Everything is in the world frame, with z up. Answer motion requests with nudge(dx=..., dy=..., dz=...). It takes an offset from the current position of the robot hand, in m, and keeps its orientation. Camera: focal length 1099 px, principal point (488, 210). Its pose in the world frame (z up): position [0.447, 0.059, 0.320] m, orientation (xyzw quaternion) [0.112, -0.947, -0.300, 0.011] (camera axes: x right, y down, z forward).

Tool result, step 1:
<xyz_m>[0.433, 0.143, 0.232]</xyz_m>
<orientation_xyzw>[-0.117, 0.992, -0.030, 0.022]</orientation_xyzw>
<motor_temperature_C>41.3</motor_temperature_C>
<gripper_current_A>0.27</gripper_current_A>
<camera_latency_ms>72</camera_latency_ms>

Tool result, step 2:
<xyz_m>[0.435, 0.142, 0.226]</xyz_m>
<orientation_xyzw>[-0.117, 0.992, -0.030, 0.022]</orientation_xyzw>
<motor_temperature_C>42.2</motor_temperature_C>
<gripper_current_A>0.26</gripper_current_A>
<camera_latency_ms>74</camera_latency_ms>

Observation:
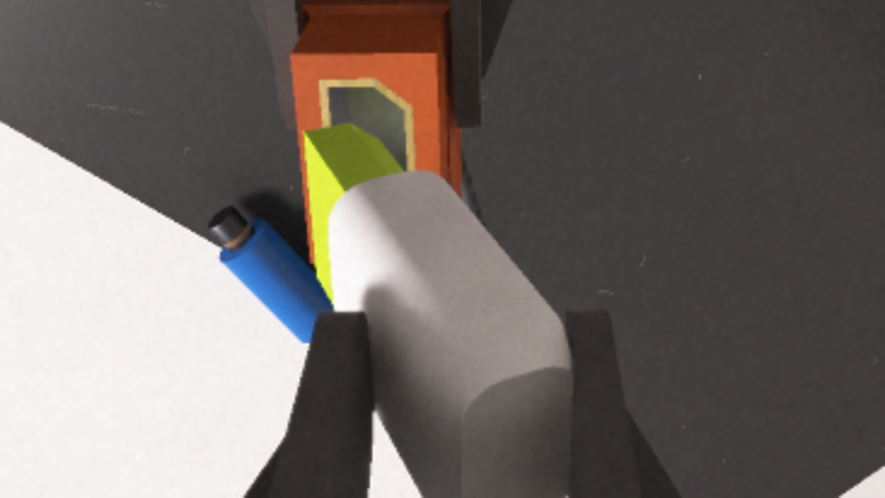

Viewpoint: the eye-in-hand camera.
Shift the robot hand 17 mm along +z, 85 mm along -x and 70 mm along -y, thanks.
nudge(dx=-0.085, dy=-0.070, dz=0.017)
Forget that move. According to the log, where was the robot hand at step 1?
[0.433, 0.143, 0.232]
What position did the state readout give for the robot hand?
[0.435, 0.142, 0.226]
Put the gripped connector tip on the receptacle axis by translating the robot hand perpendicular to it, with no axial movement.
nudge(dx=-0.002, dy=-0.001, dz=0.000)
